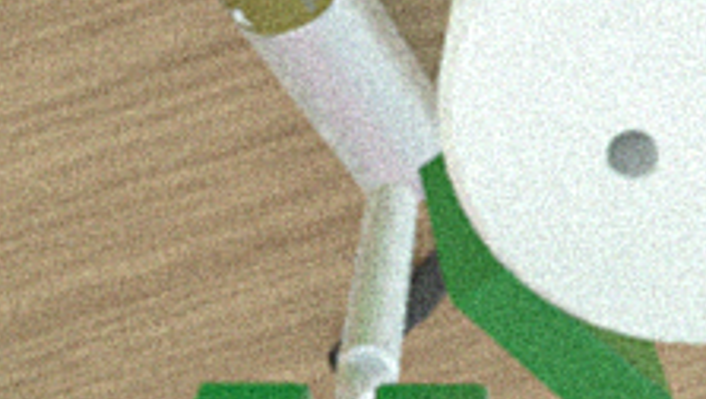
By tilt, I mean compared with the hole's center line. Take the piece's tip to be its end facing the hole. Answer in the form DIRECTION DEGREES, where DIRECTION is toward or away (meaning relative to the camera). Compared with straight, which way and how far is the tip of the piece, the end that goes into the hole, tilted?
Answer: away 2
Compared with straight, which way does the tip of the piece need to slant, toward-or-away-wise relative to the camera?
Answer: Toward the camera
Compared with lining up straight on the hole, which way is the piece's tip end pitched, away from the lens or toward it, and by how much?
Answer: Away from the lens, 2°
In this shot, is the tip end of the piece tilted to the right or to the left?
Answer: It's tilted to the left.
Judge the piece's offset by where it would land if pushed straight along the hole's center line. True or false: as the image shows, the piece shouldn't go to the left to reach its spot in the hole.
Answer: True
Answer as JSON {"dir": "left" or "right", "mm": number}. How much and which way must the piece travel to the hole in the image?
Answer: {"dir": "right", "mm": 20}
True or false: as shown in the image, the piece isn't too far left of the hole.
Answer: False
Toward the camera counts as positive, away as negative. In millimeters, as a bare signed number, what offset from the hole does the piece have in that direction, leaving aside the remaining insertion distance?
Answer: -2
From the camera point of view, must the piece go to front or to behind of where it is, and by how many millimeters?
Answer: To front, 2 mm
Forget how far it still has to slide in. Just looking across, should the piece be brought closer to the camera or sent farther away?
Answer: closer
